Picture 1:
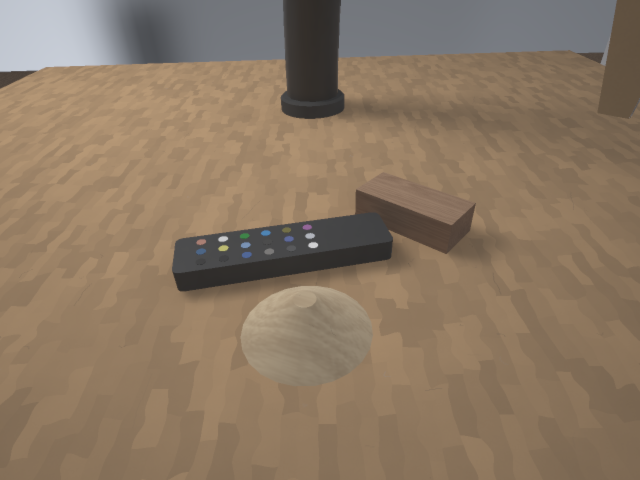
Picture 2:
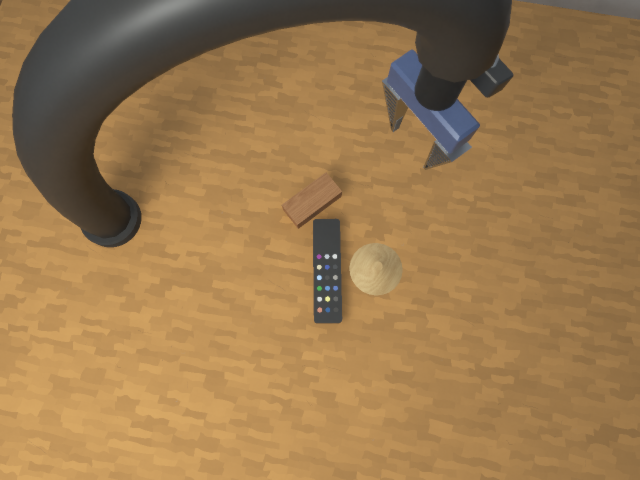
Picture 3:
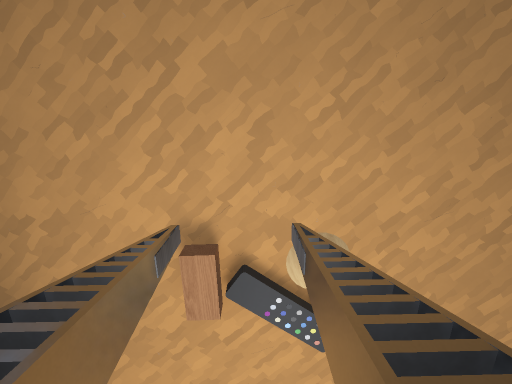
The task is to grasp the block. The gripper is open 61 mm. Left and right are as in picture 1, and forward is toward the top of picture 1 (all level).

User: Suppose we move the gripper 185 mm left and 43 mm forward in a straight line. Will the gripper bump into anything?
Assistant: No
